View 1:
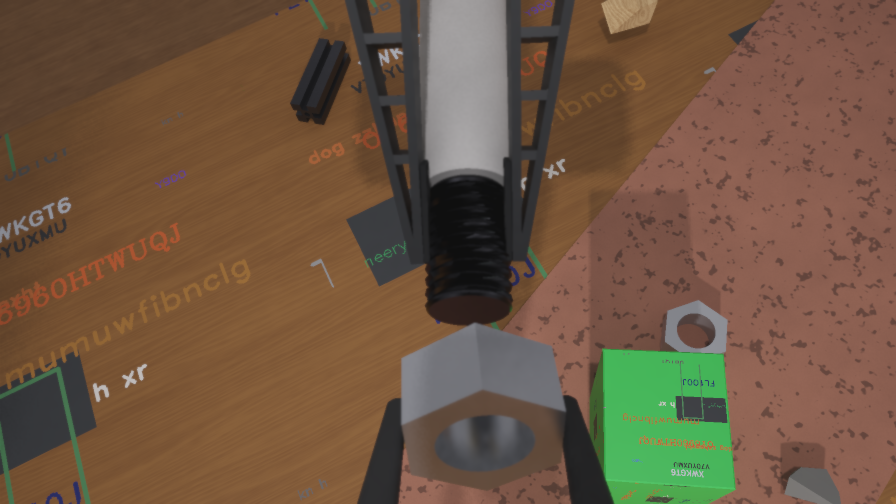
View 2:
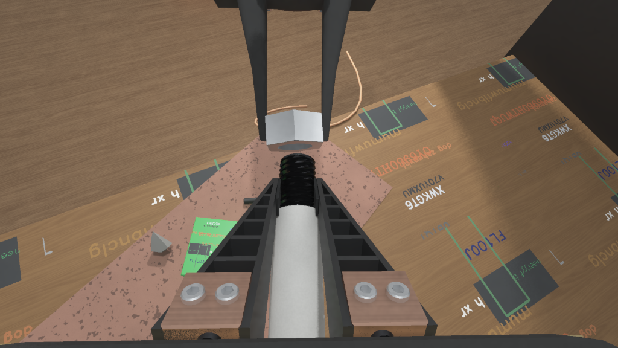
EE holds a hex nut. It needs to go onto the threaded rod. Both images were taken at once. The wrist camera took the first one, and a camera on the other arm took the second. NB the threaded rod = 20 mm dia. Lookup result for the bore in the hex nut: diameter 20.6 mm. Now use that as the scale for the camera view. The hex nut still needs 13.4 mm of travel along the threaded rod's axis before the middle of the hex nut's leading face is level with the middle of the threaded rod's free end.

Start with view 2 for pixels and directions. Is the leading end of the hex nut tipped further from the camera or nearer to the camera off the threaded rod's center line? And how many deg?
22° further
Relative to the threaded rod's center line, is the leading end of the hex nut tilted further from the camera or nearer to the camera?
Further
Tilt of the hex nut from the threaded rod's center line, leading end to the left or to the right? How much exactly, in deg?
4° right
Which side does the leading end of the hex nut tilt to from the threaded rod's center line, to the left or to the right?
Right
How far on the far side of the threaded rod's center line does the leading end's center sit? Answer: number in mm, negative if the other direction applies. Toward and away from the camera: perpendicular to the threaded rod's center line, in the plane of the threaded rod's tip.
6
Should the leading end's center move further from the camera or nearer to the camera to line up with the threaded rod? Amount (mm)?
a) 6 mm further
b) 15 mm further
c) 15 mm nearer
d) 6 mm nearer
d
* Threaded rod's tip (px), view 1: (469, 311)
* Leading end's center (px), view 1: (477, 378)
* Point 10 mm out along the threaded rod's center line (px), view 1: (470, 354)
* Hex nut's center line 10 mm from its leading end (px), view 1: (481, 415)
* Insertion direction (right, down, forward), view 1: [0.00, -0.90, 0.44]
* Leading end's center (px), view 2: (295, 147)
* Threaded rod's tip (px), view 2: (297, 161)
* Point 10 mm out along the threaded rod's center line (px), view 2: (297, 146)
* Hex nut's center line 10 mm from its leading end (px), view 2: (294, 130)
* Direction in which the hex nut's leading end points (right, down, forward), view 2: [0.07, 0.99, -0.09]
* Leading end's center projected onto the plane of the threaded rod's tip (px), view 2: (294, 166)
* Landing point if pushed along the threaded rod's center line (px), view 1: (476, 321)
